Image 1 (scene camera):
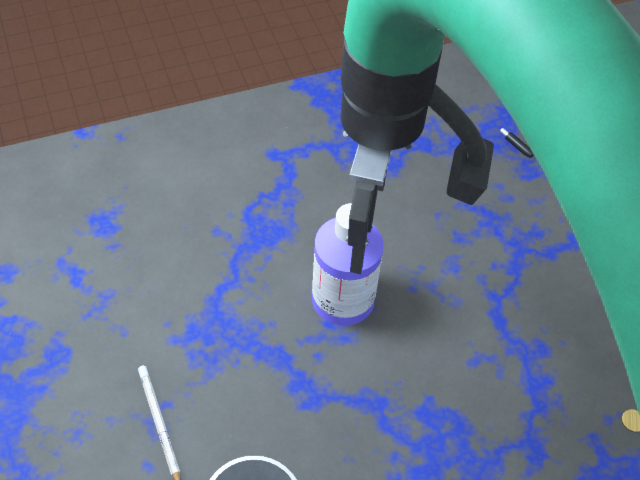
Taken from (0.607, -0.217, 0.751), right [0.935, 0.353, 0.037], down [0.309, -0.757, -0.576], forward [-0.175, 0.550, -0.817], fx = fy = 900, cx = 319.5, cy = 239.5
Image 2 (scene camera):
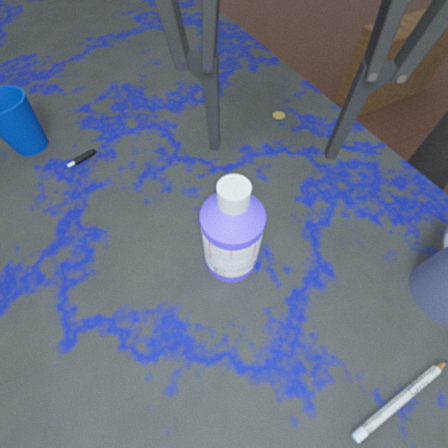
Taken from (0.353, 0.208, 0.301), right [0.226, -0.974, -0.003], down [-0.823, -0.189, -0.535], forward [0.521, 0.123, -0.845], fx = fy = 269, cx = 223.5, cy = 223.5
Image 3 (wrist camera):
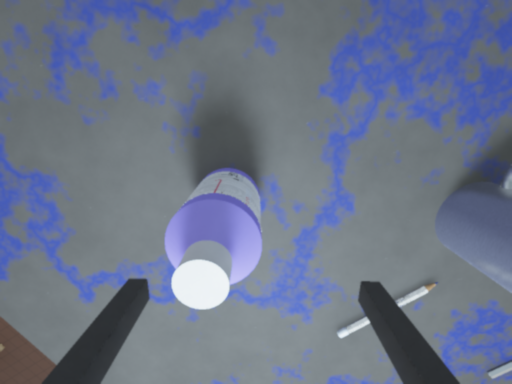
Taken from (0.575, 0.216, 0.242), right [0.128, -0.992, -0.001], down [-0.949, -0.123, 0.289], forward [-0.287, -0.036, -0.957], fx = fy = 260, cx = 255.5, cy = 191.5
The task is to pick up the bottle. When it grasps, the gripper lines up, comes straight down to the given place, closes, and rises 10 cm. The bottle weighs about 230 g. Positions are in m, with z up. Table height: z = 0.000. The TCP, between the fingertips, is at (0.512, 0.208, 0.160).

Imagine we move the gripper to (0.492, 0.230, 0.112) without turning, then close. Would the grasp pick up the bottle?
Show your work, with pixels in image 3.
Open fingertips: (144, 260) and (282, 262)
Their height above the table: 0.112 m
Way in: clear.
The fingers overlap it by 0.022 m from their tips.
Width at the pads: 0.028 m
Once gripped, the pads press on it about 20° from head-on.
Weight: about 230 g
Center of mass: (221, 221), 0.000 m horizontally from the middle of where it's gripped
The pads can hold that.
Answer: Yes.
